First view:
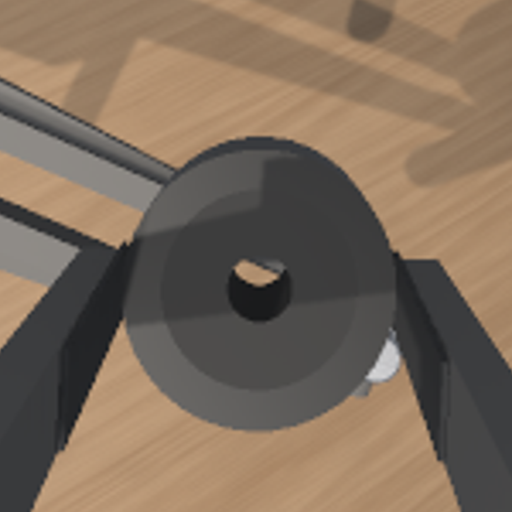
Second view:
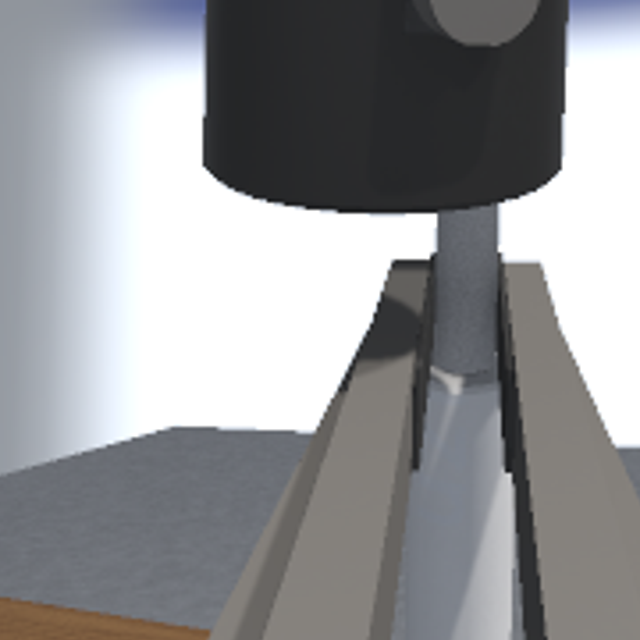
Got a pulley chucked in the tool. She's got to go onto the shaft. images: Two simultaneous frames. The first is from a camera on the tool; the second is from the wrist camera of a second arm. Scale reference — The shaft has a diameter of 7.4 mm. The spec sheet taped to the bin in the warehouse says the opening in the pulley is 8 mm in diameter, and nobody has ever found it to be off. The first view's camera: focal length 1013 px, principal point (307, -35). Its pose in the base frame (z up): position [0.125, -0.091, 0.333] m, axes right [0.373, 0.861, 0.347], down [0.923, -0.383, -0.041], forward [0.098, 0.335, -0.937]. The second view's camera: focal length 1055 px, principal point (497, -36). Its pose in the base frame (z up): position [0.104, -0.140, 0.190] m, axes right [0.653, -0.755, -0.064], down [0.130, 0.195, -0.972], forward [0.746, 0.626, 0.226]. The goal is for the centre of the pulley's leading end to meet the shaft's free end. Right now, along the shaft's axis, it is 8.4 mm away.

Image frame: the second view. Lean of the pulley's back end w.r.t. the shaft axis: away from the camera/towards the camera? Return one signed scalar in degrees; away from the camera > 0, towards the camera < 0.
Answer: 1
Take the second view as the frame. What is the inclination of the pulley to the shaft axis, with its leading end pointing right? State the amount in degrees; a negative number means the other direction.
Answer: -1
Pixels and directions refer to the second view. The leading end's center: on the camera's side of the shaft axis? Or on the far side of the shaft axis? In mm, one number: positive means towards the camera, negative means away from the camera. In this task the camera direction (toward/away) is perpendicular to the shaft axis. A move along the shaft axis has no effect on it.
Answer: 22.5
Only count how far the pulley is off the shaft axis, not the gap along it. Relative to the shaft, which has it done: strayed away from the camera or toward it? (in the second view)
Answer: toward
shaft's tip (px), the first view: (377, 358)
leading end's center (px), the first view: (259, 255)
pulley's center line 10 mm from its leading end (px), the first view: (259, 271)
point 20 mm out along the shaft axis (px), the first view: (394, 403)
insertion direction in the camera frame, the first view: [-0.04, 0.10, 0.99]
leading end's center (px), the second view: (385, 163)
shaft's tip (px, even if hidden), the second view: (468, 182)
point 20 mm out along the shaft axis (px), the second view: (472, 14)
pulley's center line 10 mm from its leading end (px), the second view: (388, 59)
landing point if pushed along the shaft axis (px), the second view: (384, 249)
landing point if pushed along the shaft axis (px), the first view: (260, 245)
